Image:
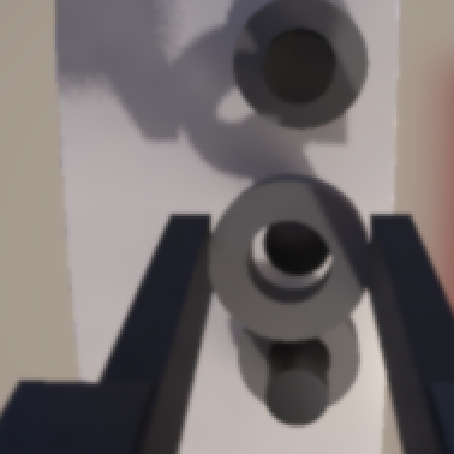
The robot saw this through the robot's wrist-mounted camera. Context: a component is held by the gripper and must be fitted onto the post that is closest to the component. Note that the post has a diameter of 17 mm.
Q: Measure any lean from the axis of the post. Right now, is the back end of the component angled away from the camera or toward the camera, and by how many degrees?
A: Toward the camera, 4.1 degrees
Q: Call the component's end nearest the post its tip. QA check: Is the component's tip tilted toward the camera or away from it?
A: The tip is tilted 4.1° away from the camera.
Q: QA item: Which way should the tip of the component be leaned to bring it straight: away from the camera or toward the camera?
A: The tip should be leaned 4.1° toward the camera.
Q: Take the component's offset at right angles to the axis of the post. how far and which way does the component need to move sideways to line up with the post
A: 1.1 mm right
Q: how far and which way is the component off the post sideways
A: 1.1 mm left
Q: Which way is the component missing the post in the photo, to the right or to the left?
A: It's missing it to the left.
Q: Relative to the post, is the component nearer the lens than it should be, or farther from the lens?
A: Nearer
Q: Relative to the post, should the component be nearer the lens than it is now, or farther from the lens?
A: Farther
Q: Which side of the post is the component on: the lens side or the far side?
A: the lens side
